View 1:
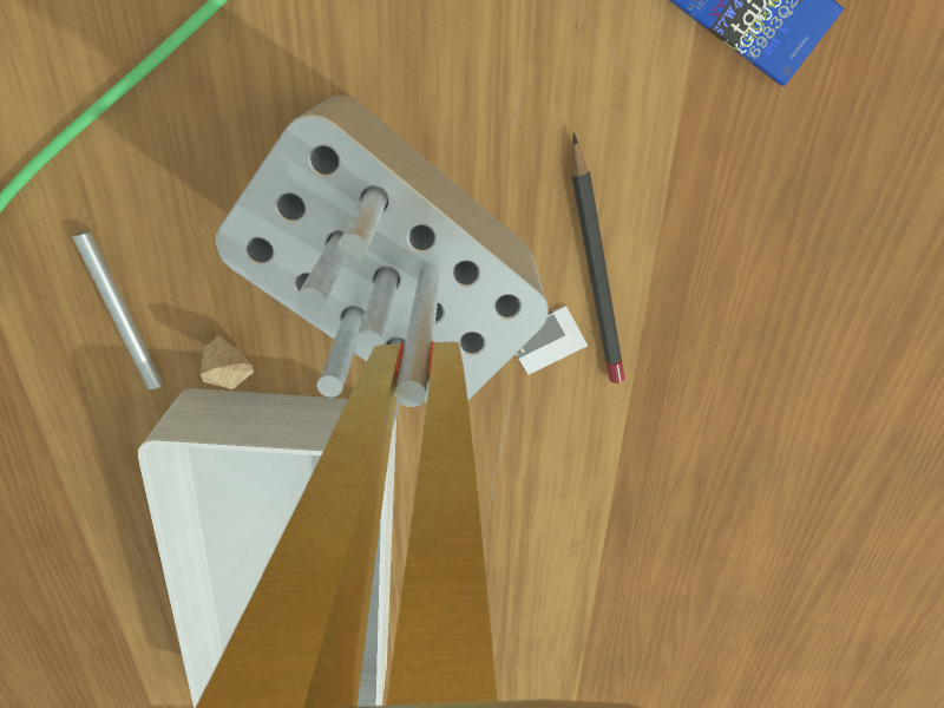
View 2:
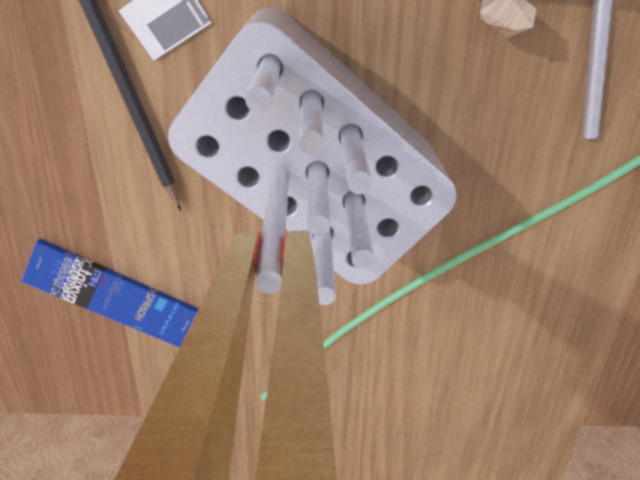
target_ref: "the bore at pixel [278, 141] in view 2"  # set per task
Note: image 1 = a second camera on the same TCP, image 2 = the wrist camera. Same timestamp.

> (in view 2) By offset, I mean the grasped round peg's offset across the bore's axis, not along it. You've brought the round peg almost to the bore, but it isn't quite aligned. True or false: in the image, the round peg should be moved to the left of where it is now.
True
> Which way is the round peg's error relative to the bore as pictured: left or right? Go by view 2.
Right
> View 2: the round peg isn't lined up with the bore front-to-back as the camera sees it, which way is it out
back, away from the camera
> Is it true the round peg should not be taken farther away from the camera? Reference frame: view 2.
Yes
